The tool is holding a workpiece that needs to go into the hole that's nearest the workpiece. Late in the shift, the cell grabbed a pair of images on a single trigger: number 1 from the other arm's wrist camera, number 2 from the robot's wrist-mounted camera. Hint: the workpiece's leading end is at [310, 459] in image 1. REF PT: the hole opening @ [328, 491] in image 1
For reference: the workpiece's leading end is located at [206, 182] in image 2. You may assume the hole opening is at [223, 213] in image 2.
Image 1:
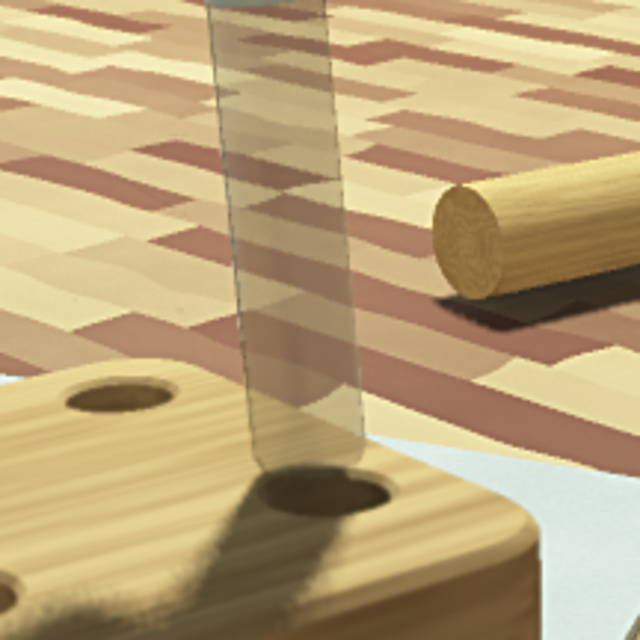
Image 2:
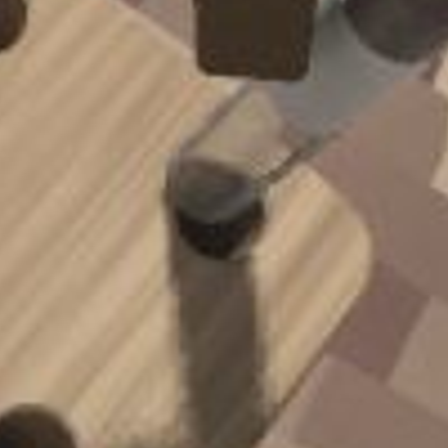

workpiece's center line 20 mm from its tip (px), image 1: [286, 217]
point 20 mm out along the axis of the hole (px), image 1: [318, 243]
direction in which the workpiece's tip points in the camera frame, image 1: [0.10, 0.97, 0.20]
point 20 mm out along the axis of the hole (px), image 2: [288, 164]
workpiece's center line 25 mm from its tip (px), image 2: [275, 119]
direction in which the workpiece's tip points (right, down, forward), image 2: [-0.23, 0.20, 0.95]
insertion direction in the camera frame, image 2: [-0.28, 0.22, 0.93]
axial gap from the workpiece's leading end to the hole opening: 1.4 mm
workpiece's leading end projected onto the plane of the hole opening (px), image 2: [202, 186]
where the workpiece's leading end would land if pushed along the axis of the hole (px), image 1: [311, 477]
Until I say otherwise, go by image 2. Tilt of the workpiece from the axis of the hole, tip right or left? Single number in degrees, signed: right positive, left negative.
3
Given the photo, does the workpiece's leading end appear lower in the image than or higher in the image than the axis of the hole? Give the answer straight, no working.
higher
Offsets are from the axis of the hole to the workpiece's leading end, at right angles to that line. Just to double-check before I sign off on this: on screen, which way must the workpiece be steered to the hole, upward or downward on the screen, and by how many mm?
Downward, 2.8 mm
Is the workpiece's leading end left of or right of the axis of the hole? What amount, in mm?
2.3 mm left
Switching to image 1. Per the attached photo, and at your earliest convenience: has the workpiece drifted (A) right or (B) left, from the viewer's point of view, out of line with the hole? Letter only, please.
B
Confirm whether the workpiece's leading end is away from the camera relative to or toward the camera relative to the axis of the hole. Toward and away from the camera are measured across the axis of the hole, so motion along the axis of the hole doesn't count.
away
